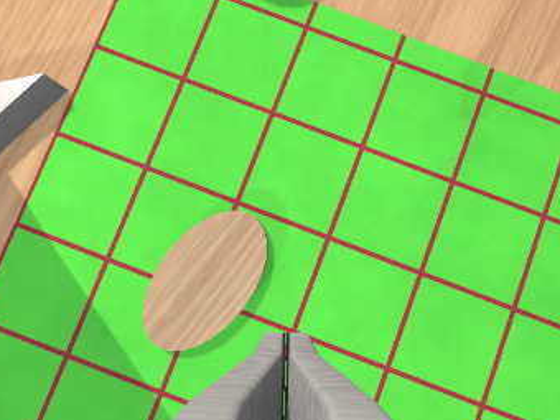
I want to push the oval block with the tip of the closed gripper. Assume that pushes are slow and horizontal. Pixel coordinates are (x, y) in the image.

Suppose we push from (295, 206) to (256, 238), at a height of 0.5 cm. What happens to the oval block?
It slides along with almost no turn.
